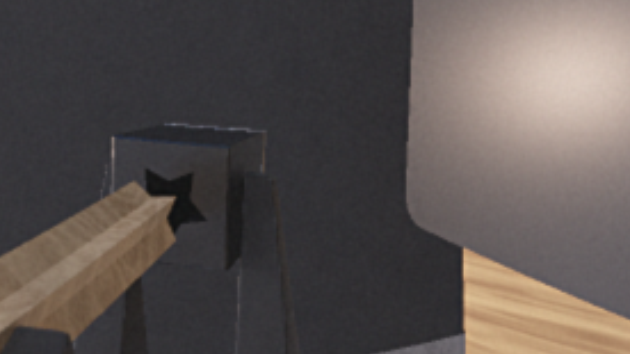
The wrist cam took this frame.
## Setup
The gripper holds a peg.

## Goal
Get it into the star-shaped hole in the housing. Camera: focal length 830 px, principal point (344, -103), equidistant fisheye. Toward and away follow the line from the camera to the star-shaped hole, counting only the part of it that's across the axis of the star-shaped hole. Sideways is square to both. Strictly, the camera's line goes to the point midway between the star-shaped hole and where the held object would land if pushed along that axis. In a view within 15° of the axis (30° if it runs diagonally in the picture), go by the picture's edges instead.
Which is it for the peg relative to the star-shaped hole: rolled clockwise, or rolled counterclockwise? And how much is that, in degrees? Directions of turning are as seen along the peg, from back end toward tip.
17° clockwise
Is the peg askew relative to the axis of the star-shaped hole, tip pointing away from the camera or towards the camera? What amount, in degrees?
1° away
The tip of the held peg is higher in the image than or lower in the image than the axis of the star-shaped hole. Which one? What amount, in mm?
0 mm
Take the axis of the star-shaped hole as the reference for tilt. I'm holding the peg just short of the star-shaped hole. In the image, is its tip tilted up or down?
Up
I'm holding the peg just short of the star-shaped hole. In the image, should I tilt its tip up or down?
Down
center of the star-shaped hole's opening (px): (168, 203)
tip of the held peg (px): (145, 216)
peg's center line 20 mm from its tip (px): (102, 249)
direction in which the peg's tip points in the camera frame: [0.04, 0.16, 0.99]
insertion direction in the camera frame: [0.09, 0.20, 0.98]
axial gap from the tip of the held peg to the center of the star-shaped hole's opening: 11 mm
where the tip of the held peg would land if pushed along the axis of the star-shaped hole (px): (168, 204)
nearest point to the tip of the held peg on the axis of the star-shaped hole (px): (145, 215)
